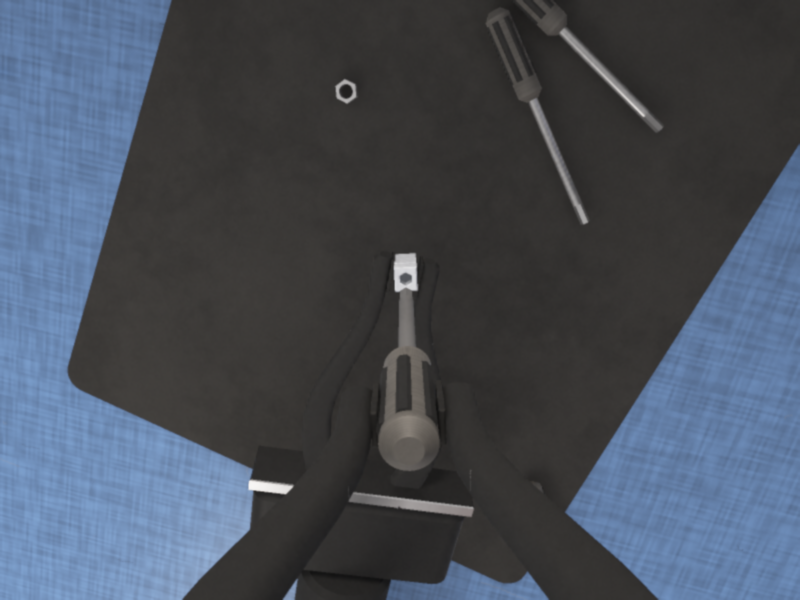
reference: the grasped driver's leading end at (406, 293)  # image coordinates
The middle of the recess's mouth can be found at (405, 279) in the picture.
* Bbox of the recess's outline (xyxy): [399, 272, 412, 285]
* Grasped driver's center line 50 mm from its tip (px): (407, 344)
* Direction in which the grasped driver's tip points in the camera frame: [0.01, -0.30, 0.96]
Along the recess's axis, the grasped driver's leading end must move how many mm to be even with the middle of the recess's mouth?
Unclear from nearly end-on: about 4 to 29 mm. A look from the side would help.
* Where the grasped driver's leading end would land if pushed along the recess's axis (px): (405, 279)
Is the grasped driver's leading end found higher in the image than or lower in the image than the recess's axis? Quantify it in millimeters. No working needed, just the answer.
0.0 mm
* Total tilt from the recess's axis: 0.0°
